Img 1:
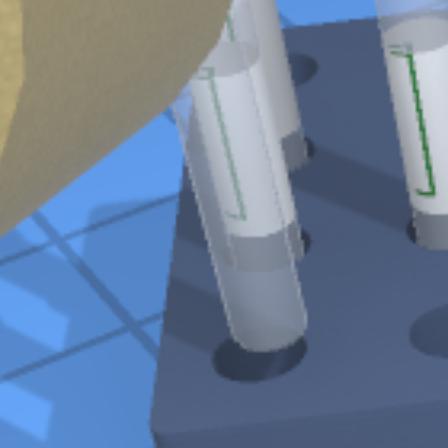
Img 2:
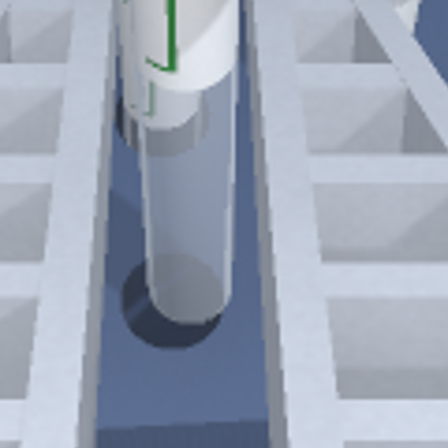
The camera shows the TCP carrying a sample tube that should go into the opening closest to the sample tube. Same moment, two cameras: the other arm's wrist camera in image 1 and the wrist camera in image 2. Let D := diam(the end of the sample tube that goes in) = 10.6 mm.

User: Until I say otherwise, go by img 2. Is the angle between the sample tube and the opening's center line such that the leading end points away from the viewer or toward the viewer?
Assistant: Toward
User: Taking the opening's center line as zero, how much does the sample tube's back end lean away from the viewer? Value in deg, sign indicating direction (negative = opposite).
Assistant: 2
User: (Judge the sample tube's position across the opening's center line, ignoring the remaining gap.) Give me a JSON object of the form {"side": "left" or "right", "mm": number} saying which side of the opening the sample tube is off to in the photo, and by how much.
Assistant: {"side": "right", "mm": 2.3}
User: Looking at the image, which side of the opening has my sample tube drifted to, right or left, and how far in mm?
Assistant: Right, 2.3 mm
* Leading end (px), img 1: (270, 332)
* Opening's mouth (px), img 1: (259, 353)
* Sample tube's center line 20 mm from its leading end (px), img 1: (239, 206)
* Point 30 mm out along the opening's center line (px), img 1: (213, 166)
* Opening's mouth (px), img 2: (172, 300)
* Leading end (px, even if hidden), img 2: (190, 288)
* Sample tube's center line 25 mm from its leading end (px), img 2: (188, 186)
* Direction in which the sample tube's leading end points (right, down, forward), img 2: [0.01, 0.66, 0.75]
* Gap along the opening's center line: 3.3 mm
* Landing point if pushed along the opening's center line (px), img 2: (190, 300)
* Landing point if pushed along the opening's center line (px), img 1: (275, 352)
